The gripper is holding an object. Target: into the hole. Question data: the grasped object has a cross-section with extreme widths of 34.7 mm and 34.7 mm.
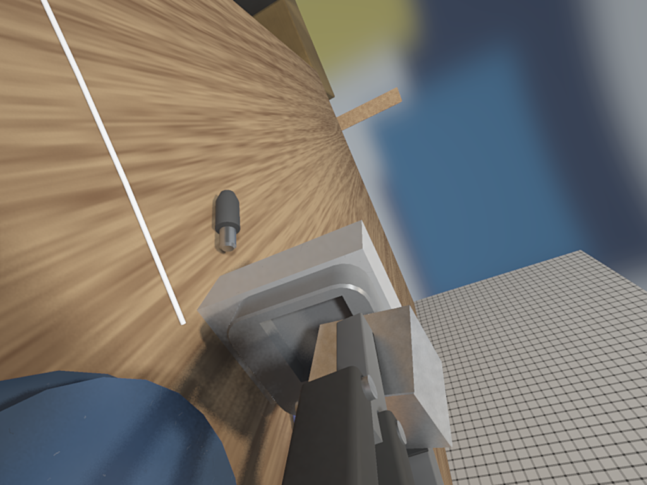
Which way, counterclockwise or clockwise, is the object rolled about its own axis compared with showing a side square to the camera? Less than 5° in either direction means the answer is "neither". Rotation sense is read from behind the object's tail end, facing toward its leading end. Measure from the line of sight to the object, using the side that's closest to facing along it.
Counterclockwise

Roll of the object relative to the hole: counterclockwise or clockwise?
Counterclockwise

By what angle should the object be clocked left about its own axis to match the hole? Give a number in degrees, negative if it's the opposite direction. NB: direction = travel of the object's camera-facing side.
-2

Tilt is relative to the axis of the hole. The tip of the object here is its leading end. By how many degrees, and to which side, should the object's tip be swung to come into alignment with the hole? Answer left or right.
4 degrees, left

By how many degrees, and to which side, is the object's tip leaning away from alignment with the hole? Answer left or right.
4 degrees, right

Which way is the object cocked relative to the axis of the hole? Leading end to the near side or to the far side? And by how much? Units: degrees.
12° to the near side

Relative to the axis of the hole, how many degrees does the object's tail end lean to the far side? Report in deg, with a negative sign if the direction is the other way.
+12

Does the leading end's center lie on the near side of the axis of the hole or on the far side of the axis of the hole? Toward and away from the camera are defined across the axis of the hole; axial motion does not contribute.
Near side

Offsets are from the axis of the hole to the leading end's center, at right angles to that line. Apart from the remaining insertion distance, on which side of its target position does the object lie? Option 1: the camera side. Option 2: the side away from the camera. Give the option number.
1

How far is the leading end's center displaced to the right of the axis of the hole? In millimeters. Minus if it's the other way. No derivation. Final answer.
+25

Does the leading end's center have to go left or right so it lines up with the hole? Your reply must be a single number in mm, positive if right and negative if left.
-25

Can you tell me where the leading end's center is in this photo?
(381, 342)

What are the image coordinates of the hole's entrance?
(319, 342)

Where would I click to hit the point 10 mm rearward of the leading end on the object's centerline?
(380, 366)

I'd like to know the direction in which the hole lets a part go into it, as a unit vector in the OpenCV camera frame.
[0.09, -0.46, 0.88]

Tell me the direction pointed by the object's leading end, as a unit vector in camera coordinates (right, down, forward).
[0.16, -0.63, 0.76]

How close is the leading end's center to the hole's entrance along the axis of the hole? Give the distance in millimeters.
9 mm

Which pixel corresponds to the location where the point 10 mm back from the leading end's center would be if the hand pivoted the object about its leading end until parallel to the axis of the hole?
(383, 363)

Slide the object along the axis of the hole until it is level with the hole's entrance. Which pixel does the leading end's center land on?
(379, 326)
